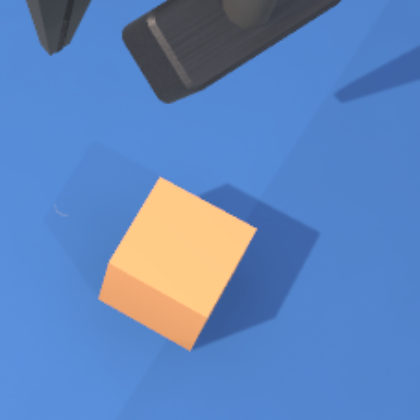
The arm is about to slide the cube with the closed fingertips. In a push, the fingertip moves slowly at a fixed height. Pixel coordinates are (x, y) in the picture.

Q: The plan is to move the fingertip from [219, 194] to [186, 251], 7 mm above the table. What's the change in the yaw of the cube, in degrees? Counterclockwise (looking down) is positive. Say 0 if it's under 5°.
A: 0
